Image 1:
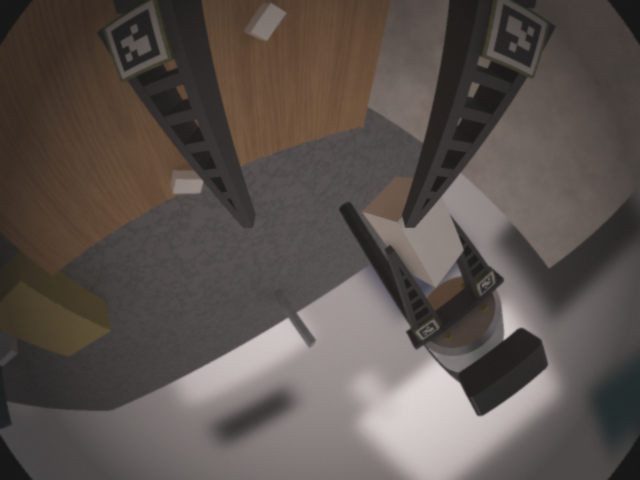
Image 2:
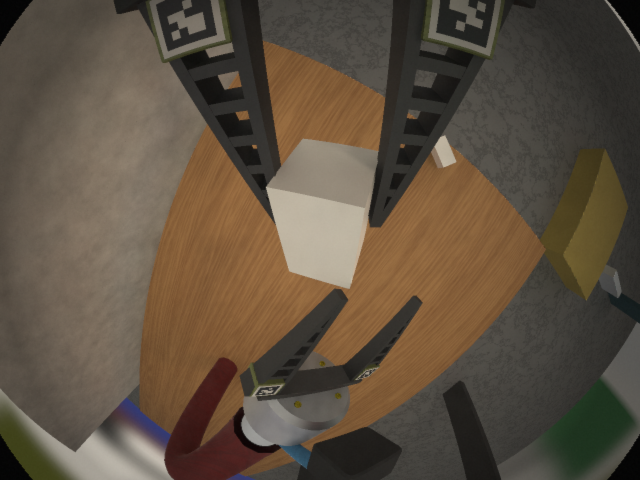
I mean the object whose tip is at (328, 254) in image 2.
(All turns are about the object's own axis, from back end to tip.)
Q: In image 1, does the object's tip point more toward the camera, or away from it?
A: Toward
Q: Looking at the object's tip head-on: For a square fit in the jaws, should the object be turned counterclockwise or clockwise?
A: Clockwise
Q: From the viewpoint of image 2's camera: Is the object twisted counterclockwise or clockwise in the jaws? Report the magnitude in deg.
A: 17 deg clockwise
